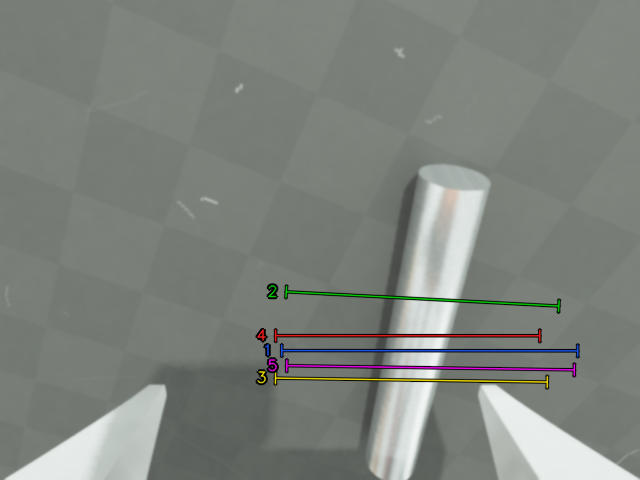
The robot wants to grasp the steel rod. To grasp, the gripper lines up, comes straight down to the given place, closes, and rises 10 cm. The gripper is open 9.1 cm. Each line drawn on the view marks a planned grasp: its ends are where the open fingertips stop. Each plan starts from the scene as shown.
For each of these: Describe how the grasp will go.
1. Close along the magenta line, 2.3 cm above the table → The fingers miss it, and close on air.
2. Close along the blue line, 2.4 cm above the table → The fingers miss it, and close on air.
